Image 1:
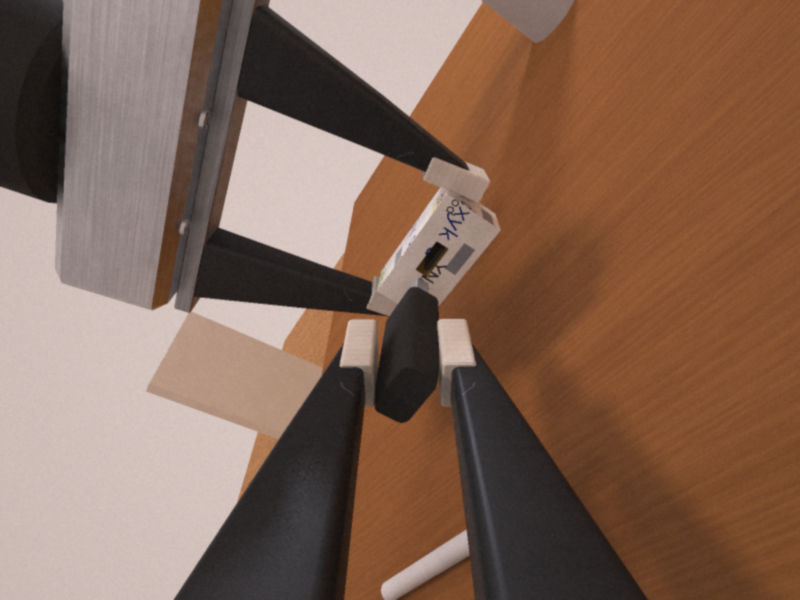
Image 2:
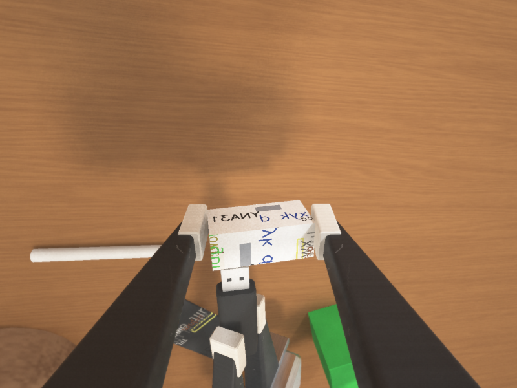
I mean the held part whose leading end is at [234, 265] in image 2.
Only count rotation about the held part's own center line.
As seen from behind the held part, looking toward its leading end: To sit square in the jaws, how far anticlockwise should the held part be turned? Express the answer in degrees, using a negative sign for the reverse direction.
31.5
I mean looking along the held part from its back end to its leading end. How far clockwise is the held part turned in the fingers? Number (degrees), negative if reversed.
31.5
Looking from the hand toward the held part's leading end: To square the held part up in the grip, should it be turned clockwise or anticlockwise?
Anticlockwise
